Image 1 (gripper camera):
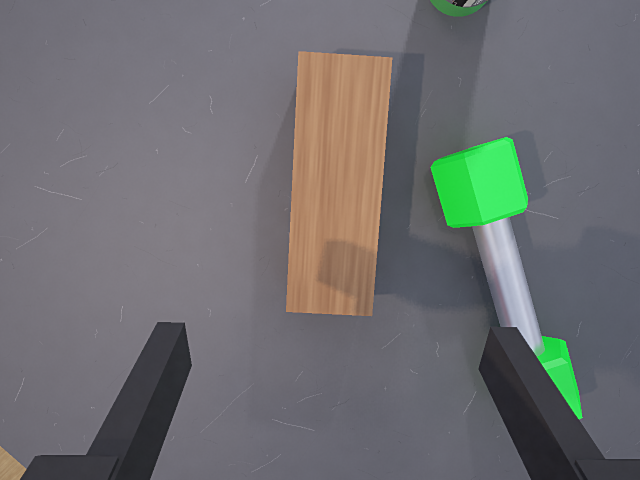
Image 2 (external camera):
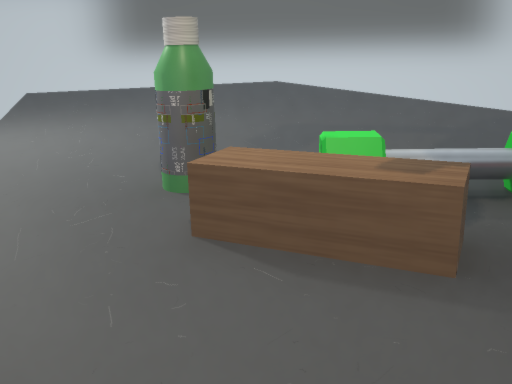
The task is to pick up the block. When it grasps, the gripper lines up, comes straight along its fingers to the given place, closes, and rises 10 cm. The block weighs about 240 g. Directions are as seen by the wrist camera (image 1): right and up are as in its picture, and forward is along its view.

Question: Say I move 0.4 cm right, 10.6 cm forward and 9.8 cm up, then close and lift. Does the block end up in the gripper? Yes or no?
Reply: Yes
